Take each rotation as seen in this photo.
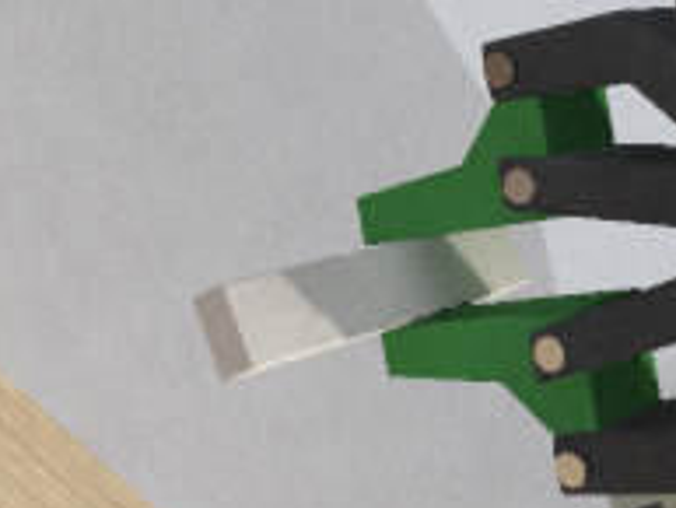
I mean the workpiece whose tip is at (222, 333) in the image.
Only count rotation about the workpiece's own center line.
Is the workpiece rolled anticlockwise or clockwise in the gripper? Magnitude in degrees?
14° anticlockwise
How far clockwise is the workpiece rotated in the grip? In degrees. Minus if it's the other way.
-14
